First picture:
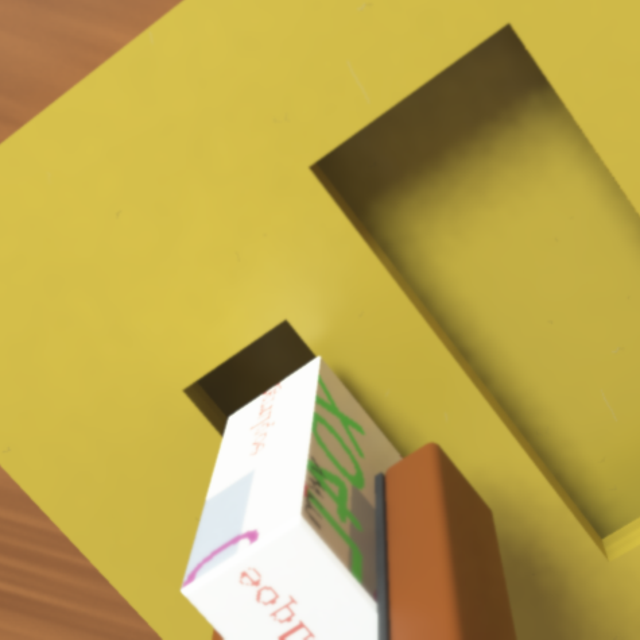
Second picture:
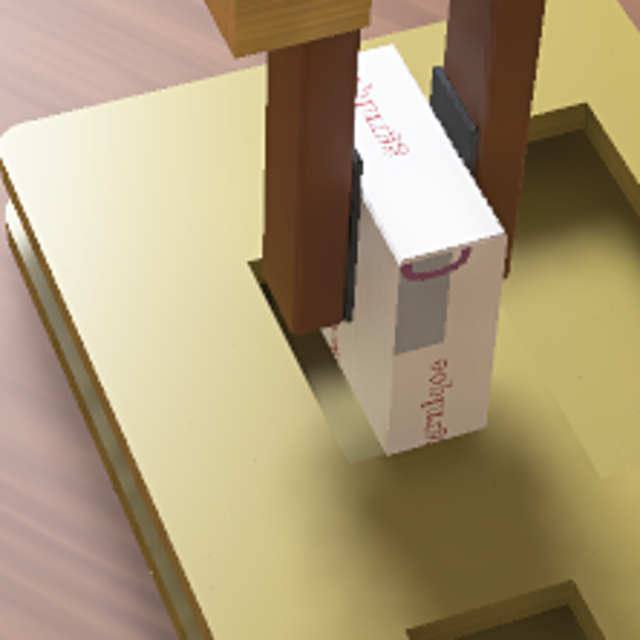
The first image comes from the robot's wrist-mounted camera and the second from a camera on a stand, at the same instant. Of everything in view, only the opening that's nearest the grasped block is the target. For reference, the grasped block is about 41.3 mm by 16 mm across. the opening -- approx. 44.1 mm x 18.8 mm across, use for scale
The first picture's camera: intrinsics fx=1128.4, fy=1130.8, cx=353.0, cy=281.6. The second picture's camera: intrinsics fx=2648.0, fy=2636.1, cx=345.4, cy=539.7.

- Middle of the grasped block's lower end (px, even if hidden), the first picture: (362, 491)
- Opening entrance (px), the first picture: (326, 467)
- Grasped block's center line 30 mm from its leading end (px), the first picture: (358, 621)
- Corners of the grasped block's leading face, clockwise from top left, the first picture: (235, 416), (319, 359), (484, 562), (401, 612)
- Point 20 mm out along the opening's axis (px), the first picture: (319, 544)
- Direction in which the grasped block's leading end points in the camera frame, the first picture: [0.02, -0.34, 0.94]
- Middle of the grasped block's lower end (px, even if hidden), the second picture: (383, 346)
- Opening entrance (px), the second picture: (353, 344)
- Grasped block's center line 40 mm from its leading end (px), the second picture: (396, 157)
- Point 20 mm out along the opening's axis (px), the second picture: (357, 254)
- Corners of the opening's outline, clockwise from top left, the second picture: (246, 261), (357, 233), (464, 431), (348, 464)
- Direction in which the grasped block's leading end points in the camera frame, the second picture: [-0.03, 0.61, 0.79]
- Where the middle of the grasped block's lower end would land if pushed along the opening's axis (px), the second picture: (383, 360)
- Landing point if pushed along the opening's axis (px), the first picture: (362, 479)

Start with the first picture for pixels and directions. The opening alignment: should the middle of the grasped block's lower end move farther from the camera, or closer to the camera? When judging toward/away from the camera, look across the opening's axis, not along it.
Closer

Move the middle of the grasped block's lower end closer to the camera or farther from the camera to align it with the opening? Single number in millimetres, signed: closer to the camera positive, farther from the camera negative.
1.6

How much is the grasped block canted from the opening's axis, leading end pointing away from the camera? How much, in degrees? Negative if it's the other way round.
0

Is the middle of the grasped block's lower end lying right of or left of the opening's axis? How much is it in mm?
Right, 5.4 mm

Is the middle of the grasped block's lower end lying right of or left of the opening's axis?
Right

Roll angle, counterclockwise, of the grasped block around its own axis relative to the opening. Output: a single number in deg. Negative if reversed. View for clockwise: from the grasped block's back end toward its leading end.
0
